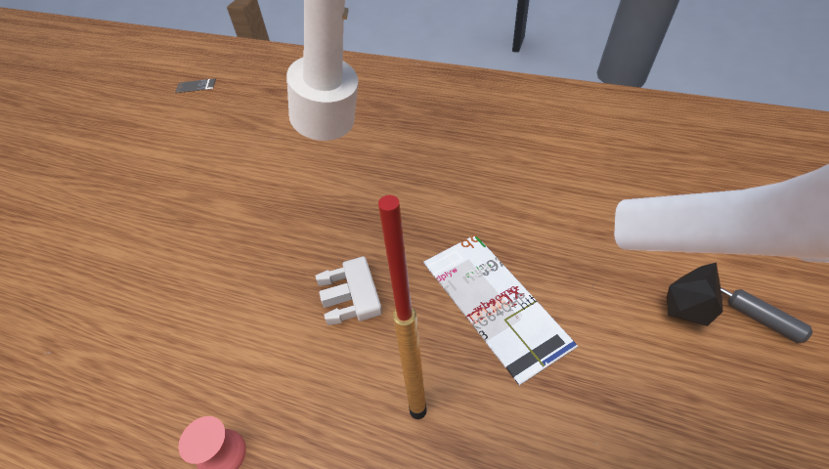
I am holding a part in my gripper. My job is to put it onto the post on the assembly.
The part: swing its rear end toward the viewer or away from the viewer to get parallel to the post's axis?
away
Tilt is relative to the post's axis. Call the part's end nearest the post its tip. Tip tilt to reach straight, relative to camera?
9.7° toward the camera.
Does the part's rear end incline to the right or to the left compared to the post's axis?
right
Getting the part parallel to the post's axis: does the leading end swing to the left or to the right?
right
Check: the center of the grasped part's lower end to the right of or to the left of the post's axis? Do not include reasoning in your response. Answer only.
left
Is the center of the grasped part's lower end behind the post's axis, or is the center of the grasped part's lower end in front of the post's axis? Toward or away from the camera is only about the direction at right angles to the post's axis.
behind
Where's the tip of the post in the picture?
(388, 202)
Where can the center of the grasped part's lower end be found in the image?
(322, 117)
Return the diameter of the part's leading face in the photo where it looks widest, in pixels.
65
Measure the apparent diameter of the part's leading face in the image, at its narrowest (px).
45
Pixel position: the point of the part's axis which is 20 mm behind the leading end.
(323, 51)
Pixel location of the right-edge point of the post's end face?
(399, 200)
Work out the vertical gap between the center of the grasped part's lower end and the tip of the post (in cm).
1.26
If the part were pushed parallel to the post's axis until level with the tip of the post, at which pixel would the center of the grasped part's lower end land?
(331, 155)
